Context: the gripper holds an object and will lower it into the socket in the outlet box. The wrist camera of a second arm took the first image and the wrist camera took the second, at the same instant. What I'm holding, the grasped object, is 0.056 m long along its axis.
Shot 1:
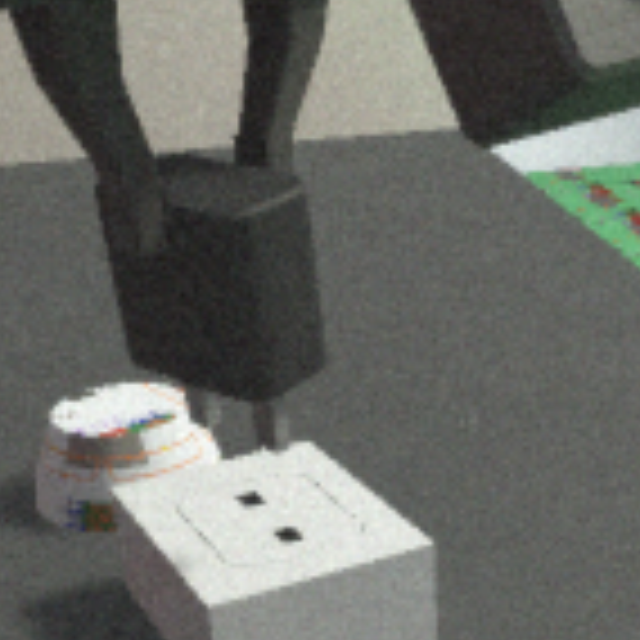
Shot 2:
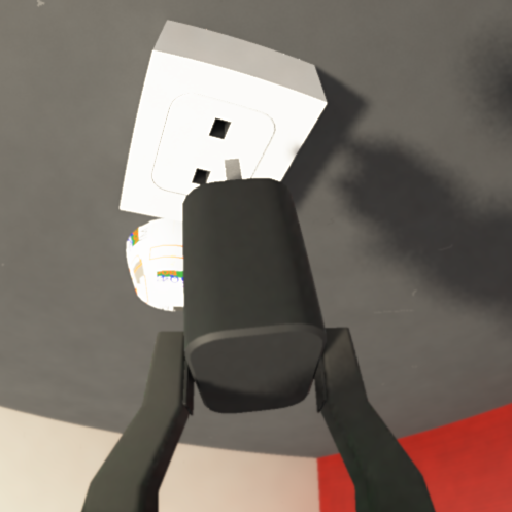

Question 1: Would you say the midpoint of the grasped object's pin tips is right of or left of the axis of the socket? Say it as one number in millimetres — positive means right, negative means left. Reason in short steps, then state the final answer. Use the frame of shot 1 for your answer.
Tip at (239, 435), socket at (268, 516)
Gap along the axis ≈ 24.1 mm
Pushed straight in, it lands at (250, 533)
Its miss has a component of 20.1 px left
Scale that way ≈ 4.34 px/mm
Offset = 20.1 / 4.34 = 4.6 mm
=> -4.6
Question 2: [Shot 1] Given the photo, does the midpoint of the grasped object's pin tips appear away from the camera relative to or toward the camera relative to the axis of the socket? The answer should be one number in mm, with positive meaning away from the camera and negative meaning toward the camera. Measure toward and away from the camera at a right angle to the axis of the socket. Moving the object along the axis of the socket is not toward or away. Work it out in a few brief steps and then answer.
Shot 1: tip at (239, 435), socket at (268, 516)
Shot 2: tip at (234, 196), socket at (209, 154)
Let g be the gap along the axis, d the offset away from shot 1's camera, and s the offset to the right in shot 1
s ≈ -4.6 mm
In shot 1 it looks 18.3 mm out along the axis: 0.9 g + 0.44 d = 18.3
In shot 2 it looks 7.9 mm across the axis (right is positive): -0.54 d - 0.84 s = 7.9
Solving: g = 24.0 mm, d = -7.5 mm
=> -7.5
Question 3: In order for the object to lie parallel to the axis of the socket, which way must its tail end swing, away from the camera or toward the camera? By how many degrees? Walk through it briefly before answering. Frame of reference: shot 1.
If it were straight, the object would be seen about 67° from end-on
It's seen about 63° from end-on
Its tail end leans 67 - 63 = 4° toward the camera, so its tip points away from the camera
=> Away, 4°
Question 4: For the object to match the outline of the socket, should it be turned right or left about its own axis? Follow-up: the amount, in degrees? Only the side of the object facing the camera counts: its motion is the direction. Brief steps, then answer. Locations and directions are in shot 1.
Across its tip, its midline runs from (233, 439) to (246, 432)
Matched to the socket, that would run from (231, 438) to (248, 433)
So it's rolled about 22° right
=> Left, 22°
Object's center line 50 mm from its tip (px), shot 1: (203, 213)
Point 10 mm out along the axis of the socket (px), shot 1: (264, 478)
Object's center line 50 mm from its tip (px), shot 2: (253, 354)
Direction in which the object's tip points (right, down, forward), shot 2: [-0.10, -0.84, 0.53]
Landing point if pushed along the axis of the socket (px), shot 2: (234, 147)
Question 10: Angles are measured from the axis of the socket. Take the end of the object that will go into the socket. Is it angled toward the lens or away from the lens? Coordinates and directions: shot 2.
Away from the lens
